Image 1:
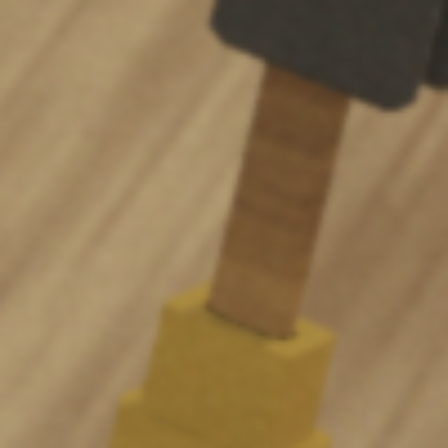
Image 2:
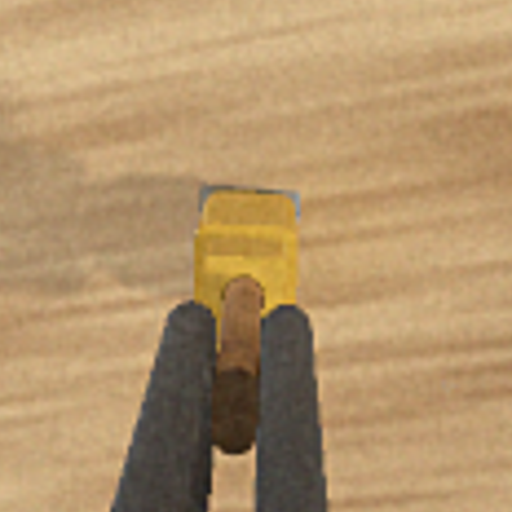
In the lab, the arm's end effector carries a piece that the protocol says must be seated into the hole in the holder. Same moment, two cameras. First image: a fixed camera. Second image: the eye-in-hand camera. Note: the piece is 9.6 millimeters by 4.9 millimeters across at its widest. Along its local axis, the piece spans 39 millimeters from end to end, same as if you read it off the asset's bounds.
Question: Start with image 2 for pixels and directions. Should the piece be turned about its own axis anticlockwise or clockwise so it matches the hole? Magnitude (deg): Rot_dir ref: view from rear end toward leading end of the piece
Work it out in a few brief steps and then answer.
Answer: Across its leading end, its midline runs from (224, 312) to (261, 313)
Matched to the hole, that would run from (224, 312) to (261, 313)
So it's rolled about 0°
Answer: 0°
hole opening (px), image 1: (250, 318)
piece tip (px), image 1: (250, 317)
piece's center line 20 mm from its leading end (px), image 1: (295, 133)
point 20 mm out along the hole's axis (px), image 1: (295, 135)
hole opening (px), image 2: (243, 313)
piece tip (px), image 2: (242, 313)
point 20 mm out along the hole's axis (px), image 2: (238, 358)
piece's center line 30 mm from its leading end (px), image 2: (237, 384)
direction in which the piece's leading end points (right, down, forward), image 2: [0.03, -0.18, 0.98]
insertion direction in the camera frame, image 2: [0.03, -0.18, 0.98]
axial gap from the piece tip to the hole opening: 0.2 mm
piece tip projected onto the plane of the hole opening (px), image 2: (243, 312)
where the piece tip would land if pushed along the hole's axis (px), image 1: (250, 318)
